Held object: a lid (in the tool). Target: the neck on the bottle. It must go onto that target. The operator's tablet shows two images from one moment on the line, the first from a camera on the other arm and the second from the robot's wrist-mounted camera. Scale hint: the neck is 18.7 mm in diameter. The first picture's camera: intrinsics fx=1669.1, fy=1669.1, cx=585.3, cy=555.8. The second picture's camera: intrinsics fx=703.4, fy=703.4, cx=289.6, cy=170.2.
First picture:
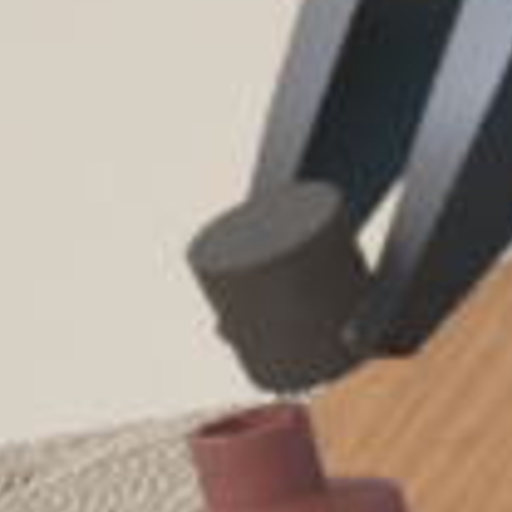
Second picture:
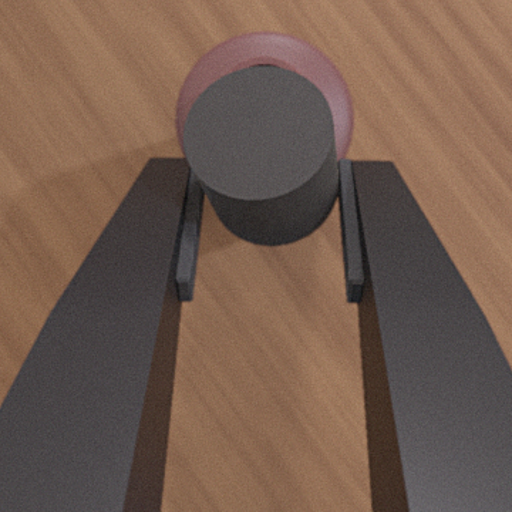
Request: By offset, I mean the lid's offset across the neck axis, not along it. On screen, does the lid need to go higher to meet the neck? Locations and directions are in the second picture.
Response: Yes

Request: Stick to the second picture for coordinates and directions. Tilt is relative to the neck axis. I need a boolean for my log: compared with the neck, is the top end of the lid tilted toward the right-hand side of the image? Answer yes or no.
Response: no

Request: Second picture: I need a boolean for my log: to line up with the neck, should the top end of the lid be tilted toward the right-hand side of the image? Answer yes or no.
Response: yes

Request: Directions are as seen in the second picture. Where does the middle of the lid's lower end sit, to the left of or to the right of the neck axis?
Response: Right

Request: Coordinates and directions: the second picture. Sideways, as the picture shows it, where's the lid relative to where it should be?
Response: Too far right

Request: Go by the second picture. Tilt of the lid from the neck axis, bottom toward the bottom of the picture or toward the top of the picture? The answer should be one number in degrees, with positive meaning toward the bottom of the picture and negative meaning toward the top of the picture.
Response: +18

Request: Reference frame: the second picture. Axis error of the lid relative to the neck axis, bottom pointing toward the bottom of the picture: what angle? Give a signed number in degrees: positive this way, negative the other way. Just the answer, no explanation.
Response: +18

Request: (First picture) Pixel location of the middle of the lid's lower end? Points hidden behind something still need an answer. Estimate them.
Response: (321, 349)

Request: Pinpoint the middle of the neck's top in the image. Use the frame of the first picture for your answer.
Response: (245, 420)

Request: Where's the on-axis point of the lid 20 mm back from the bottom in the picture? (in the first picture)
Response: (268, 238)

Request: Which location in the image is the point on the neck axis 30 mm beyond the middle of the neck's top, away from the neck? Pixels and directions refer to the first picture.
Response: (190, 221)

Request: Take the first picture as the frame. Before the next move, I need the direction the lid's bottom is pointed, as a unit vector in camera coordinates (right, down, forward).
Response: [0.30, 0.75, 0.59]

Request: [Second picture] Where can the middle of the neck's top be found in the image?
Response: (264, 100)

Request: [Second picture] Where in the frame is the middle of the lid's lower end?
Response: (274, 185)

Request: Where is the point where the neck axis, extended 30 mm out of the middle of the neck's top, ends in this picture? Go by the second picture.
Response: (262, 56)

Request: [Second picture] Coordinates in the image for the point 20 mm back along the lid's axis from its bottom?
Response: (259, 136)

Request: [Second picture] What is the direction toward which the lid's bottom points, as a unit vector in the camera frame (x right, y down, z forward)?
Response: [0.10, 0.43, 0.90]

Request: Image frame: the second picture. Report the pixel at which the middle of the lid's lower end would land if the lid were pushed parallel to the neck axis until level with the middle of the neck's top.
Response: (274, 188)

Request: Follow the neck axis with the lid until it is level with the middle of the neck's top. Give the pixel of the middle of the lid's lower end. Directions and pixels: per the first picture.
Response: (330, 383)

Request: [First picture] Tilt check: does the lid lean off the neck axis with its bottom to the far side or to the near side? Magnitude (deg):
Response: Far side, 16 deg

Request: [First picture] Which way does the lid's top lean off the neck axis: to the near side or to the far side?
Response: Near side
